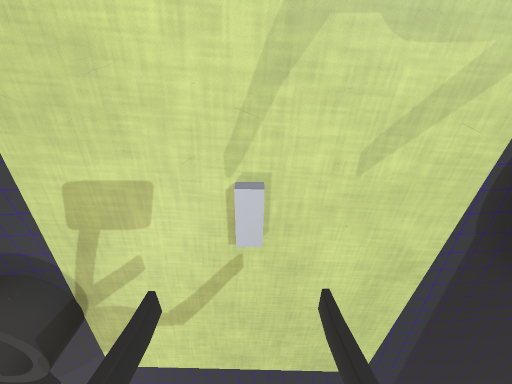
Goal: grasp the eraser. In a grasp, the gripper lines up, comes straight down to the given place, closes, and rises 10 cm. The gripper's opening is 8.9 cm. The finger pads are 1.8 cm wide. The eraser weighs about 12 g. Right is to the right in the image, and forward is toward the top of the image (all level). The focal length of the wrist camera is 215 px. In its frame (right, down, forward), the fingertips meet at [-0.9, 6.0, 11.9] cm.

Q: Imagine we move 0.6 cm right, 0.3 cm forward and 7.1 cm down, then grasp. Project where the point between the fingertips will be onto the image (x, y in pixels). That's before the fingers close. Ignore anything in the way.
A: [251, 220]

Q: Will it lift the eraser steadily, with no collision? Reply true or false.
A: true

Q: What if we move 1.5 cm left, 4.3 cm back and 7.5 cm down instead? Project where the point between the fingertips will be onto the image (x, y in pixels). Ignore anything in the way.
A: [230, 257]

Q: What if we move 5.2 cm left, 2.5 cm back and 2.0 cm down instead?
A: [166, 297]
